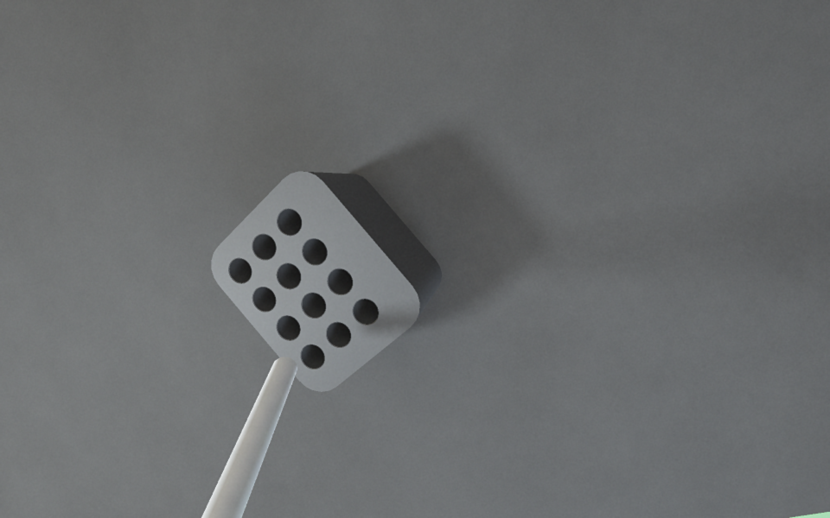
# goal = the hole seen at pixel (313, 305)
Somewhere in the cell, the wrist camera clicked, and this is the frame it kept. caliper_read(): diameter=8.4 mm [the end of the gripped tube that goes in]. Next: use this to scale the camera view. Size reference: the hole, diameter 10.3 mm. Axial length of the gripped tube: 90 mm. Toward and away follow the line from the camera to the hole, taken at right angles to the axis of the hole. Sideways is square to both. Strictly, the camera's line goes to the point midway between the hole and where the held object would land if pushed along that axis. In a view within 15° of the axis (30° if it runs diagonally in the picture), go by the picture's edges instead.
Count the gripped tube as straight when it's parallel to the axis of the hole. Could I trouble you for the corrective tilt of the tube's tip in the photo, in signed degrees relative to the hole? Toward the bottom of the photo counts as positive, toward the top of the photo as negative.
+18°
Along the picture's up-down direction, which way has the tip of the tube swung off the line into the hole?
Upward
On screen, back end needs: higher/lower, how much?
Higher, 18°
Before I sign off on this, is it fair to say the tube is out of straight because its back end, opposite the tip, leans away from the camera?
No
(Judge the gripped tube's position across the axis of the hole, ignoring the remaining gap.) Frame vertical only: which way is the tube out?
Toward the bottom
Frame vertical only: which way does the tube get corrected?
Toward the top
